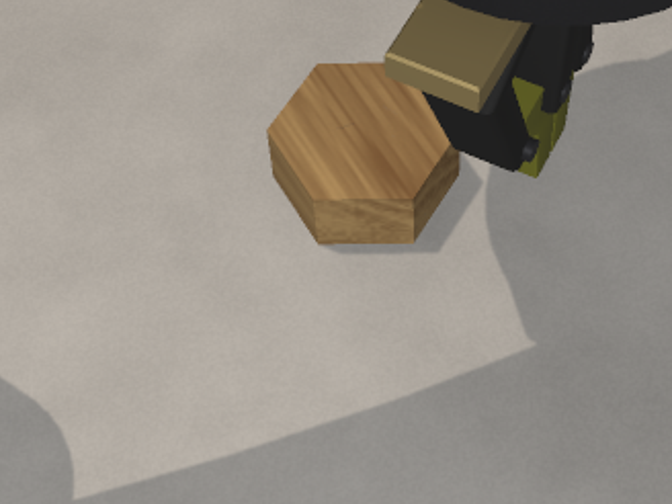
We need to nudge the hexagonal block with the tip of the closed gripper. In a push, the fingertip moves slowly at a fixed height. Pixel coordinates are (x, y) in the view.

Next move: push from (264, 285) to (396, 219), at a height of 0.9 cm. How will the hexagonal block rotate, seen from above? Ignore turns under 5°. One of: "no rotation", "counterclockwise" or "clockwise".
counterclockwise
